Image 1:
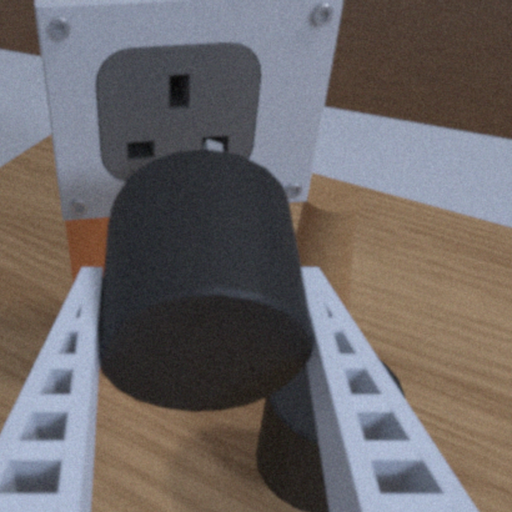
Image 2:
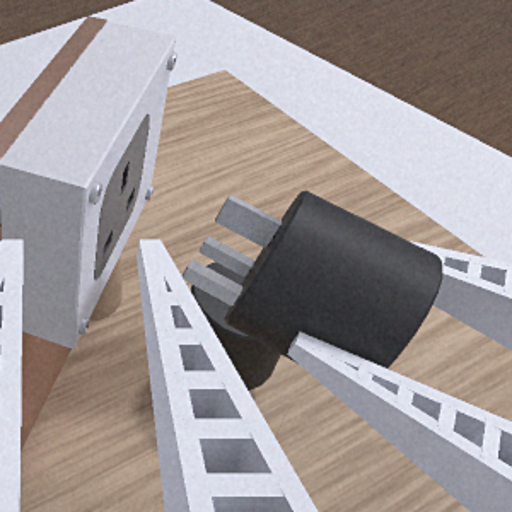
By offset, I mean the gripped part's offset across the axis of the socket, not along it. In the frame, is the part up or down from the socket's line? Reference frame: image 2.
It's down from the line in the frame.
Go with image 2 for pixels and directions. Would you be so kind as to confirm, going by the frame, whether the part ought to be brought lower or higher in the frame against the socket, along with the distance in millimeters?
Higher, 2.0 mm
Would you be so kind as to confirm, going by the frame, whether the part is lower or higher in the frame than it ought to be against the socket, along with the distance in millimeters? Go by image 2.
Lower, 2.0 mm
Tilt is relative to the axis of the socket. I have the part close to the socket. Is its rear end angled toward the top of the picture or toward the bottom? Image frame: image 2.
Bottom
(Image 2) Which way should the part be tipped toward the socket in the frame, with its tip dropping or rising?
dropping
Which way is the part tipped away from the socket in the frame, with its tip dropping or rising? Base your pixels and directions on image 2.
rising
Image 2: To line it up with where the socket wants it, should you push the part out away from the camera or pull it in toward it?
Pull in
